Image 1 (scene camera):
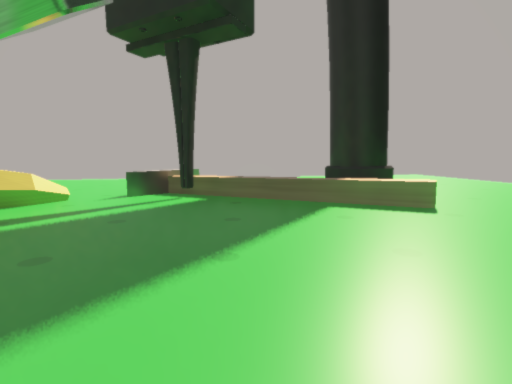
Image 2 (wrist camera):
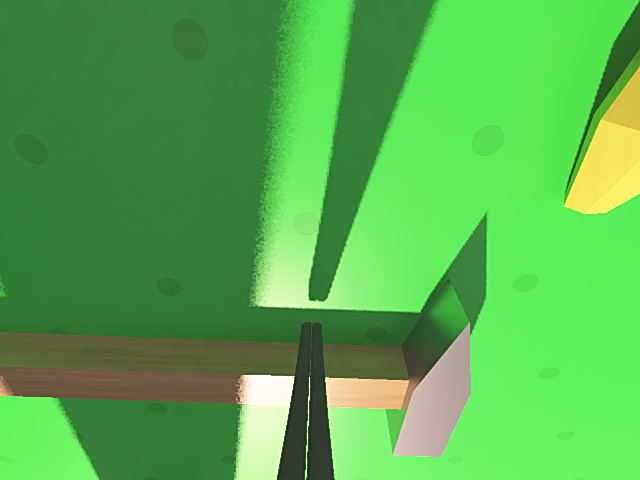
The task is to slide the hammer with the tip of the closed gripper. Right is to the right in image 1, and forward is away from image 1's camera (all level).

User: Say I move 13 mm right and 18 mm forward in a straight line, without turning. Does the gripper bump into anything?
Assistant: Yes
